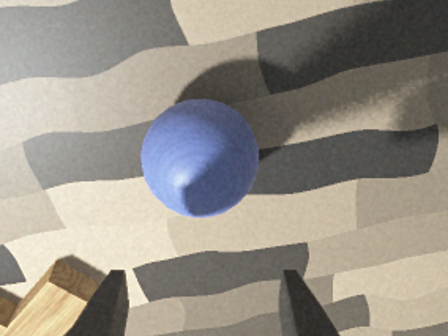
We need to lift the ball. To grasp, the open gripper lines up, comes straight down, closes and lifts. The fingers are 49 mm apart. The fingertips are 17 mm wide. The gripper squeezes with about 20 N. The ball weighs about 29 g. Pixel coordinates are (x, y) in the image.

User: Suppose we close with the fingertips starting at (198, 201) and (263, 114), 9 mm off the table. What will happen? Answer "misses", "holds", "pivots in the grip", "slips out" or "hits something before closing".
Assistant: holds
